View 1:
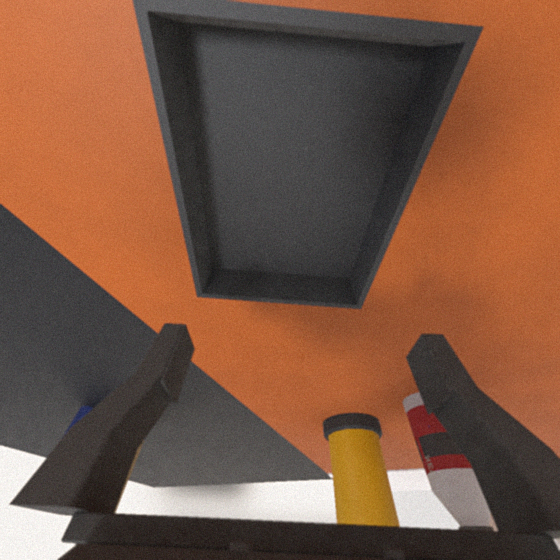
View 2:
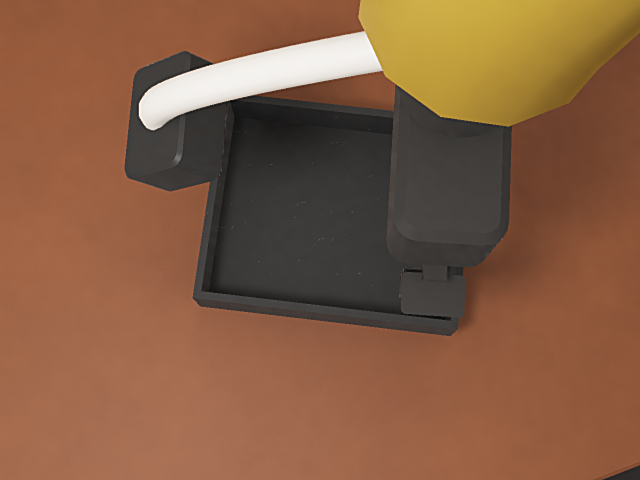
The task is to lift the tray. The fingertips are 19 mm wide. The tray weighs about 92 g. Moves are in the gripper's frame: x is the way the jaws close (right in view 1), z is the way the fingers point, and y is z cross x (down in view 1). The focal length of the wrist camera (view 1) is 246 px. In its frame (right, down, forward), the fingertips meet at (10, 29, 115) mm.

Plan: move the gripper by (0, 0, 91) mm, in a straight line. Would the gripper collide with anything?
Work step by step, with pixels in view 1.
Path of the gripper's tip: (301, 341) to (297, 237)
Height above the table: 80 mm to -11 mm
After 54 mm, a finger hits the tray at (195, 258).
Answer: Yes.

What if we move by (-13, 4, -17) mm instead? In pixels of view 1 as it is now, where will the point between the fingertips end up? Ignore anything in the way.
(272, 379)

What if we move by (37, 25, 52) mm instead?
(349, 300)

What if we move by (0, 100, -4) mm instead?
(290, 426)

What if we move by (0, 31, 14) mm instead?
(296, 350)
